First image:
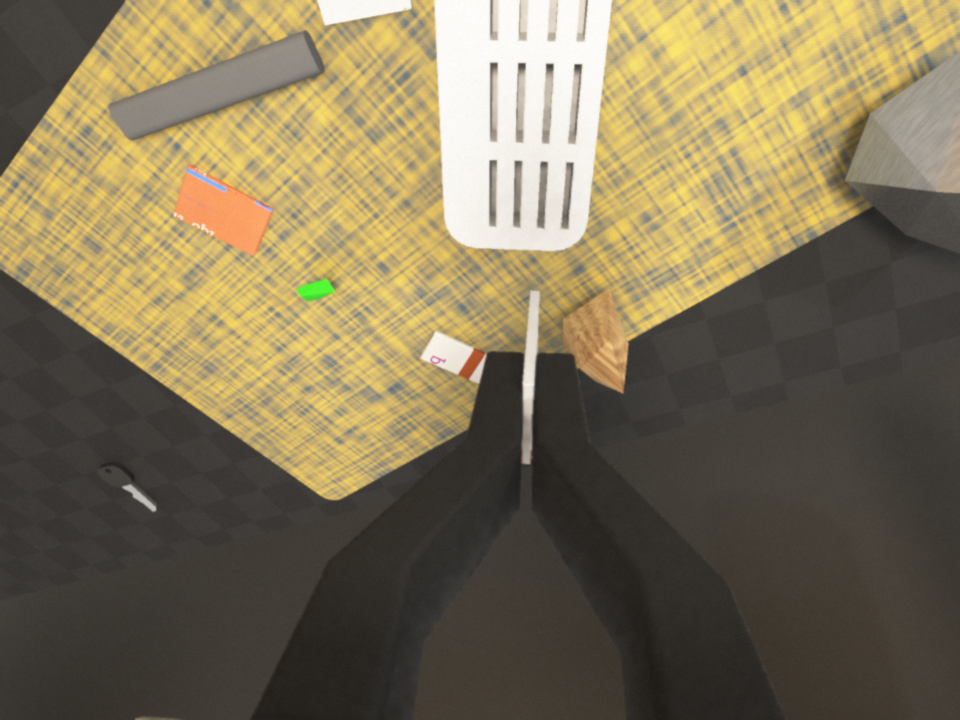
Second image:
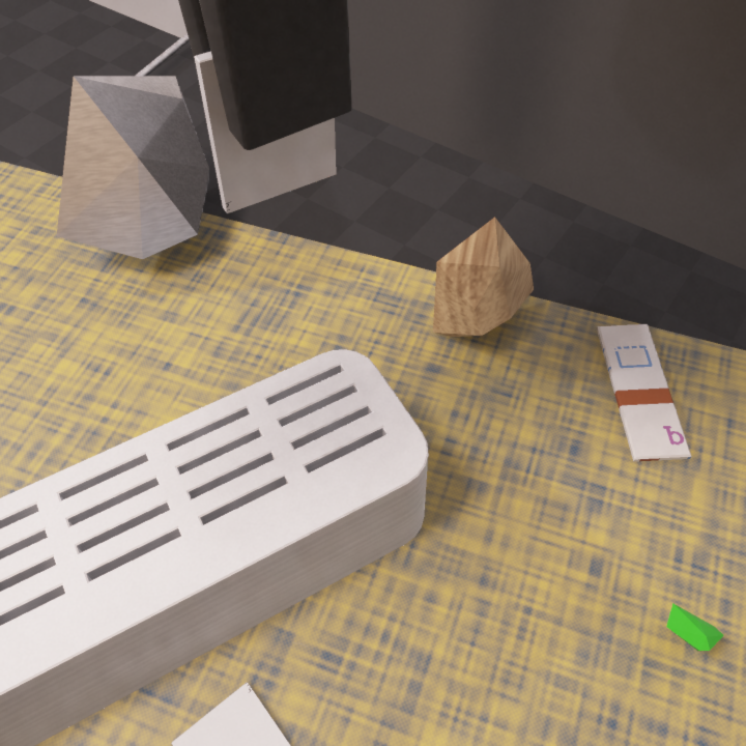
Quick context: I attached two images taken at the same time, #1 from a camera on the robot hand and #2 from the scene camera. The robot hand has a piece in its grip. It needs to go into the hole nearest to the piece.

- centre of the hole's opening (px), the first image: [542, 196]
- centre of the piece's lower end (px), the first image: [533, 330]
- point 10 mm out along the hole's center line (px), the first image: [541, 209]
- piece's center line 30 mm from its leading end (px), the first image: [527, 419]
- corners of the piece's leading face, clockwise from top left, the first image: [530, 290], [539, 290], [536, 367], [528, 367]
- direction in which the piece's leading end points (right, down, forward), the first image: [0.10, -0.65, 0.75]
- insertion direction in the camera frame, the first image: [0.08, -0.63, 0.78]
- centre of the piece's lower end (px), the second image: [280, 191]
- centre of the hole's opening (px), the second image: [318, 404]
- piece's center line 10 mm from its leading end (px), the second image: [276, 149]
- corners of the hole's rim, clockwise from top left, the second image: [277, 419], [353, 384], [358, 390], [281, 426]
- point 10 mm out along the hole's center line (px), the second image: [315, 384]
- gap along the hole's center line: 0.0796 m
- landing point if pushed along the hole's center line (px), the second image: [315, 409]
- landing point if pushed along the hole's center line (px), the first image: [539, 192]
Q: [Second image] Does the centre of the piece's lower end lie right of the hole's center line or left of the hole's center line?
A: left
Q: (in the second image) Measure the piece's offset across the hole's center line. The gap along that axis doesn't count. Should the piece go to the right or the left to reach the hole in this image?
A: The right
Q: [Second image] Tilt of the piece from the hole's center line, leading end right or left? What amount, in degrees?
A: left, 2.4°
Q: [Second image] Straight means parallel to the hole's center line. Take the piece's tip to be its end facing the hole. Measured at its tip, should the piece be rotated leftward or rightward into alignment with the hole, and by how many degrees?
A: Rightward, 2.4°
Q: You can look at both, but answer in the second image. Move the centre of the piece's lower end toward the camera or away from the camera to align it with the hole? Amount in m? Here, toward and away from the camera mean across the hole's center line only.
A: away, 0.0015 m
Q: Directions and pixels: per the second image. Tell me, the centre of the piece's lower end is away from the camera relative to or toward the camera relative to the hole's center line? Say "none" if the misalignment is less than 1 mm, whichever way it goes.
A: toward
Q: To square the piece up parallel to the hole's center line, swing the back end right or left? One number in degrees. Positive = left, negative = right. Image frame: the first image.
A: -1.1
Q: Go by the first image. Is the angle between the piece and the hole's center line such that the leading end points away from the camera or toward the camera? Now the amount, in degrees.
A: toward, 2.2°
